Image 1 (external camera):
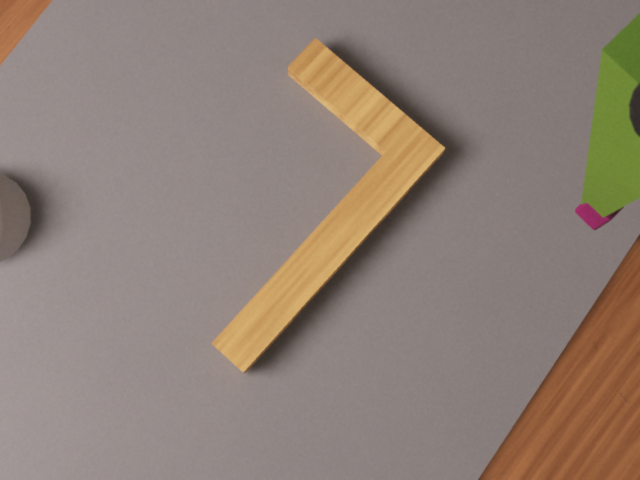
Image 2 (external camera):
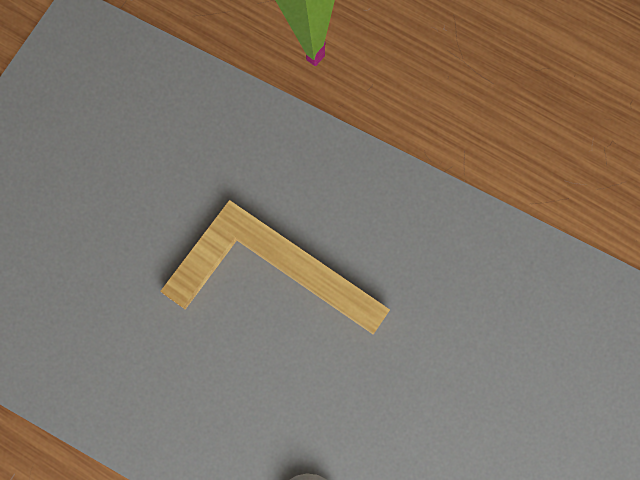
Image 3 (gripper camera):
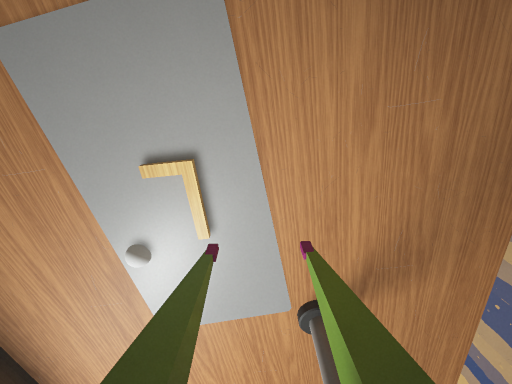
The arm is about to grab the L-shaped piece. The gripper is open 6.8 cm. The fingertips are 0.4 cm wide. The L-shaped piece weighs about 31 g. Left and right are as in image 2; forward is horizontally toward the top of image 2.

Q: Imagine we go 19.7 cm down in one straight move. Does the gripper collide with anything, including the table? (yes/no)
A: yes
